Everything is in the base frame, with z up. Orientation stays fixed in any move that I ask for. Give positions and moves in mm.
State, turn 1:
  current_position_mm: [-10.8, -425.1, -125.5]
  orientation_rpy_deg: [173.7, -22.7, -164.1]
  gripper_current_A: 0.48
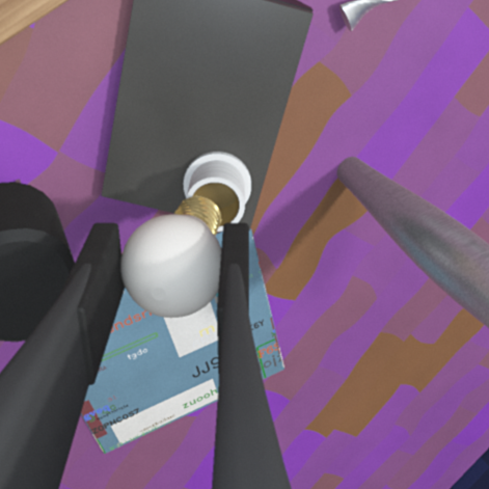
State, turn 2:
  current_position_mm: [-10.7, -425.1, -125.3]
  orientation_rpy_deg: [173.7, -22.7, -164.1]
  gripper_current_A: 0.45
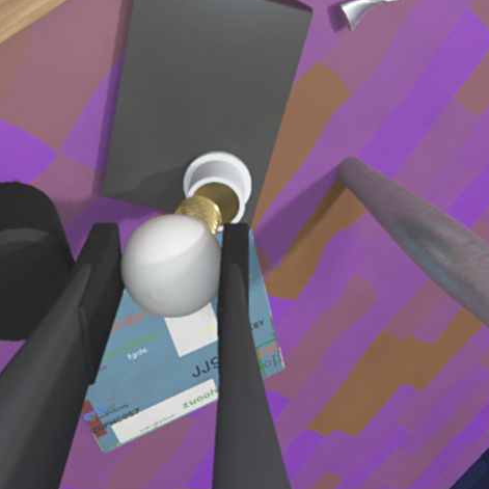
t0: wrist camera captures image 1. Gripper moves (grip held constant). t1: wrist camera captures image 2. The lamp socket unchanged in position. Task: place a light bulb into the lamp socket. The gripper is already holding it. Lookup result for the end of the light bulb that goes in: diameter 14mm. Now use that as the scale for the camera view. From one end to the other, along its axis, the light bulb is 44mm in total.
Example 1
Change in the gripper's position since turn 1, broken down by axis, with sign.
[0.1, 0.0, 0.2]
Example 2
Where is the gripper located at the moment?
[-10.7, -425.1, -125.3]
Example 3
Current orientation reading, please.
[173.7, -22.7, -164.1]
